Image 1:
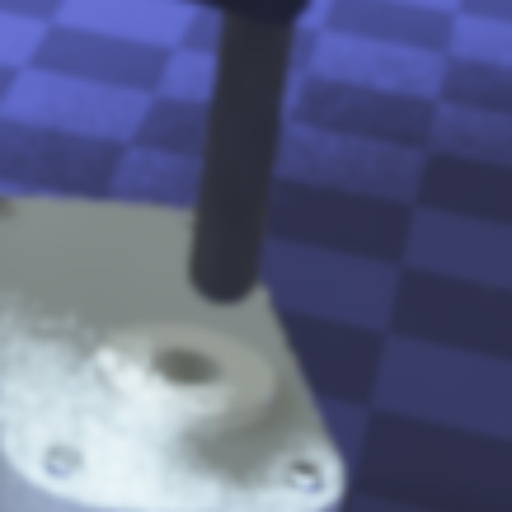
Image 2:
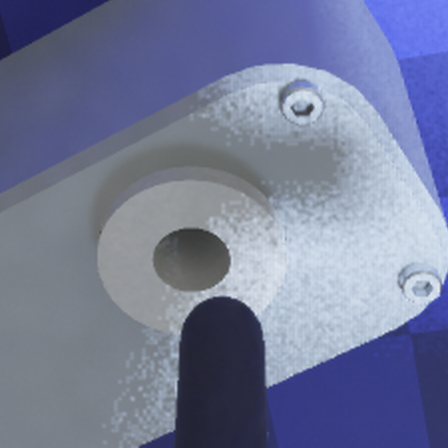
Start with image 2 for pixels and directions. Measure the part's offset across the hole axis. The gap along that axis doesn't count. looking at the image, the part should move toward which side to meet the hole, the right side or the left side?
the left side
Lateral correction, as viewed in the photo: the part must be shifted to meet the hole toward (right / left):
Left
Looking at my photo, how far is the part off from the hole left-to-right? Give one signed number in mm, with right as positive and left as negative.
+3.0 mm
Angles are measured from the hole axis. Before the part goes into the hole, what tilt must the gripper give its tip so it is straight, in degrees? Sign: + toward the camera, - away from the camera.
-1.8°
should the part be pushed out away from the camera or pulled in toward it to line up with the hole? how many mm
pushed out away from the camera, 3.3 mm
